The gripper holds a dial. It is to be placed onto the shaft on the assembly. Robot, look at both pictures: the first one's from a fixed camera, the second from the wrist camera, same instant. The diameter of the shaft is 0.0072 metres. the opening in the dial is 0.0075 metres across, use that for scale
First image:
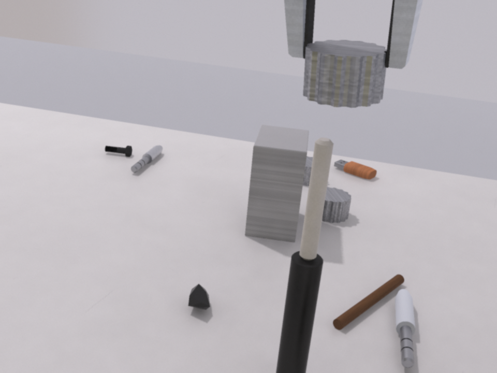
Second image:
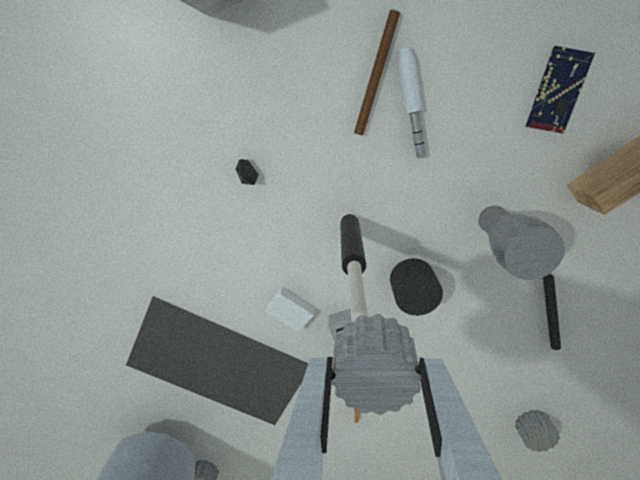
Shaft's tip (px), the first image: (324, 139)
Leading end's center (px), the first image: (342, 95)
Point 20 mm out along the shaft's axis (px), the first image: (332, 88)
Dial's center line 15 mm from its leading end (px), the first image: (345, 55)
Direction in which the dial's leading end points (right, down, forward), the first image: [-0.02, 0.90, 0.43]
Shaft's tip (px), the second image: (359, 321)
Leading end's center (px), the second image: (373, 346)
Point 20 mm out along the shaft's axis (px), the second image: (363, 351)
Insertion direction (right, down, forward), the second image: [0.04, -0.37, 0.93]
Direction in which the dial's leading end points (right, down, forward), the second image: [0.08, -0.43, 0.90]
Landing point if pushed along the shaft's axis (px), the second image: (369, 319)
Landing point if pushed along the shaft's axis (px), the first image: (335, 140)
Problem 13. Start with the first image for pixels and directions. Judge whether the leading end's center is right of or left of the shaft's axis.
Right
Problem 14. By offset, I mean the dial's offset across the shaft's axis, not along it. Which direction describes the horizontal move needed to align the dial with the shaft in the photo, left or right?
Left
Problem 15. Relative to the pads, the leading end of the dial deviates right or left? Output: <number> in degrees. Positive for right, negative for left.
0
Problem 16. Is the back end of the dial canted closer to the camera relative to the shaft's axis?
Yes
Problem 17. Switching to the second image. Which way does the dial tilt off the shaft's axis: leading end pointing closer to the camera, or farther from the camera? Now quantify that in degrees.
Closer, 4°
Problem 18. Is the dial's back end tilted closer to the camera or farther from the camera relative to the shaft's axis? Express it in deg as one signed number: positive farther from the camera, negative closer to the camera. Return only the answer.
4
